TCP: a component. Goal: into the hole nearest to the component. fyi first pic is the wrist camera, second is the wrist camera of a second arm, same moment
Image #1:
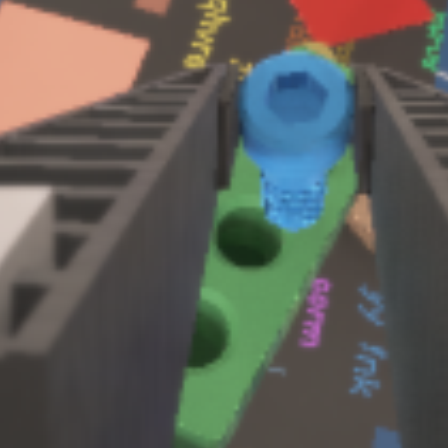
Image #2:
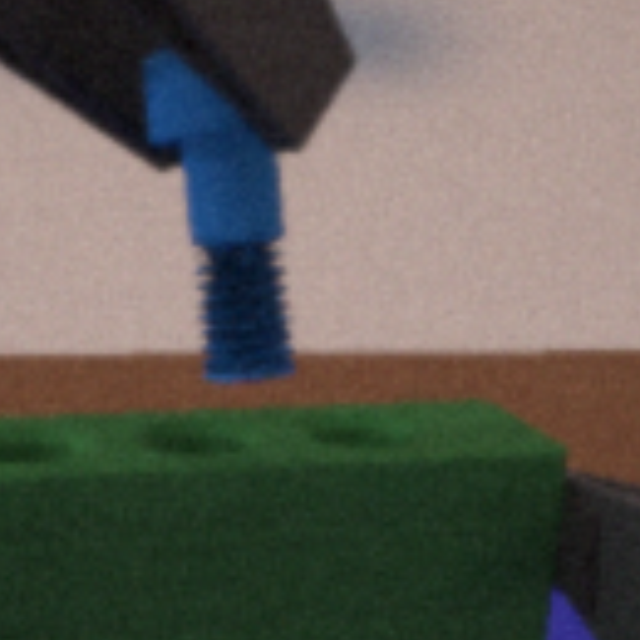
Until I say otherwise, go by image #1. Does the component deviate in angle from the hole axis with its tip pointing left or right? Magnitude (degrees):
right, 7 degrees

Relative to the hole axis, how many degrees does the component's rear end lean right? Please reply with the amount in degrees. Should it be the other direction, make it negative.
-7

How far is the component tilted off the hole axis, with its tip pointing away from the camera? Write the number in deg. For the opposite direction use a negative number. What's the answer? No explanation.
4

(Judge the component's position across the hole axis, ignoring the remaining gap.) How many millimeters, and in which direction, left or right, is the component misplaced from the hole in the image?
5.1 mm, right

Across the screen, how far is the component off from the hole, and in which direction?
5.1 mm to the right

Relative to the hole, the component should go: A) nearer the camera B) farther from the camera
A

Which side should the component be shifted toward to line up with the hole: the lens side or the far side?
the lens side
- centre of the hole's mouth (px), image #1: (250, 233)
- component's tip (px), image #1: (293, 202)
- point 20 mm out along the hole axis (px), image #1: (266, 175)
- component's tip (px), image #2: (249, 375)
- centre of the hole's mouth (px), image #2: (198, 436)
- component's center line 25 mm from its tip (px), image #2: (227, 128)
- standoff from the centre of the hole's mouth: 7.7 mm
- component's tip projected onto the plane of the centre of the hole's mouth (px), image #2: (248, 445)
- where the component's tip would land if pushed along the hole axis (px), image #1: (286, 223)

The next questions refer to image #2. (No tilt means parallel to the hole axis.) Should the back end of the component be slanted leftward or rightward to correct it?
It should be slanted rightward.
